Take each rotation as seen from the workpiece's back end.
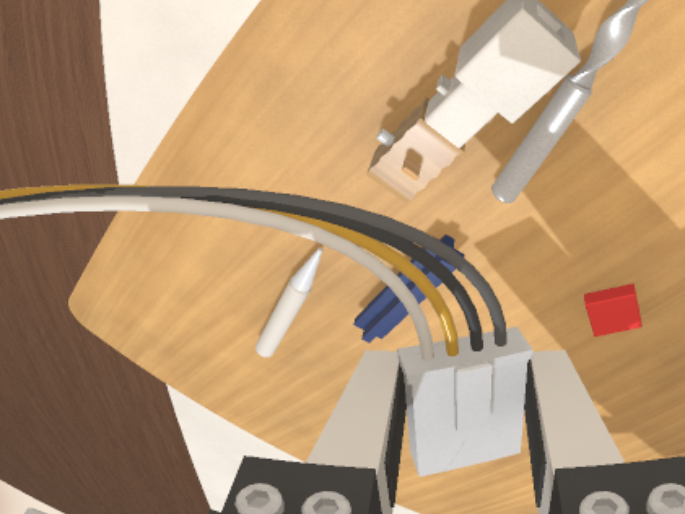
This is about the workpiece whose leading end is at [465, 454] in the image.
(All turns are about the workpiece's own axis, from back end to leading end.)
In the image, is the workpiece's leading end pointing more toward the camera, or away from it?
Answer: away

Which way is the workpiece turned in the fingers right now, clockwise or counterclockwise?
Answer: counterclockwise

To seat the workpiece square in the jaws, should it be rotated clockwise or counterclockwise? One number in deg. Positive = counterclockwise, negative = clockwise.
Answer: -18
